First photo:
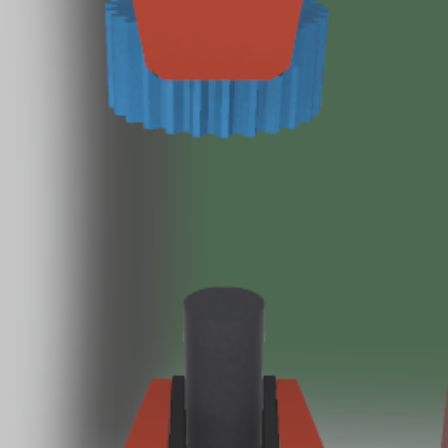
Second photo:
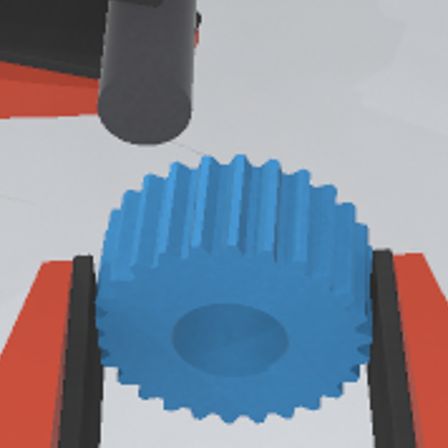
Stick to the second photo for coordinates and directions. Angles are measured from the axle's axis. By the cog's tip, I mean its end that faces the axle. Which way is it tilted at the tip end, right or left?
right
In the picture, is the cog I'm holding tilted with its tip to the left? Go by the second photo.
No
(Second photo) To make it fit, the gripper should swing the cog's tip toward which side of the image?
Left
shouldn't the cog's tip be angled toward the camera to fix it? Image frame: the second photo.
no
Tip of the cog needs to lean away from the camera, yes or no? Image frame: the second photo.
Yes
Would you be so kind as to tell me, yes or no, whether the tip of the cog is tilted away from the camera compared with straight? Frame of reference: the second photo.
No
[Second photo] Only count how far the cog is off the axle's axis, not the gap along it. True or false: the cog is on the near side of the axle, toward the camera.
True
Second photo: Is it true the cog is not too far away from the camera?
Yes
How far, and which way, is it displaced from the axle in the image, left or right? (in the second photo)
10 mm right
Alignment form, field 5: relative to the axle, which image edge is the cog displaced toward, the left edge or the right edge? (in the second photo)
Right edge
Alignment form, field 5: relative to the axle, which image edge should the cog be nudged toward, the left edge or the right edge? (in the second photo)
Left edge
